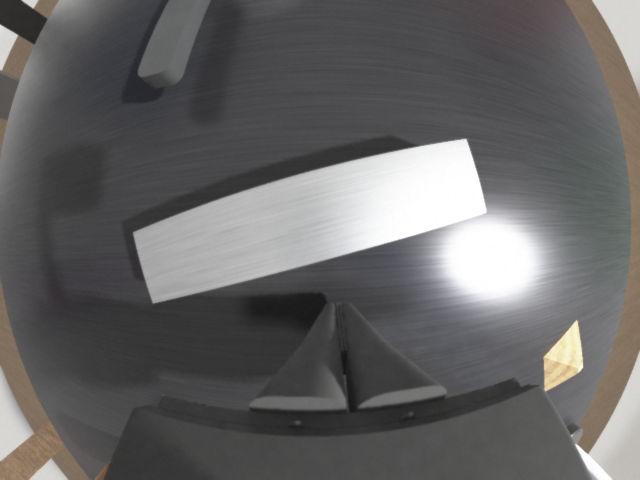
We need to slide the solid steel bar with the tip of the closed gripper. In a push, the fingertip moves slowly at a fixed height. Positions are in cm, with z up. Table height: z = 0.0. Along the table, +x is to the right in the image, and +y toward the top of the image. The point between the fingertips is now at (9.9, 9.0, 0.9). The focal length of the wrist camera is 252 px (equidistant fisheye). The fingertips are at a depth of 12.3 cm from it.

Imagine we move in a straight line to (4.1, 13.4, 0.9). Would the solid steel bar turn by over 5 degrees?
Yes
